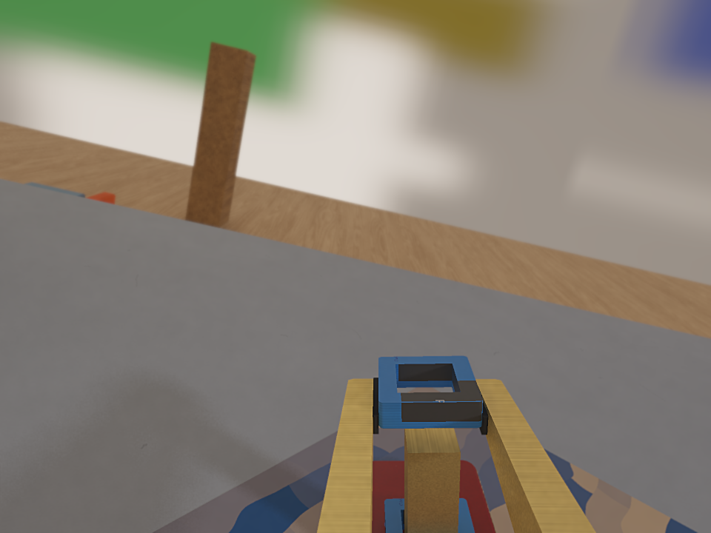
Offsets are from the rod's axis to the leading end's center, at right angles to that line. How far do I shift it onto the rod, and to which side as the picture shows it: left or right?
1.4 mm to the right
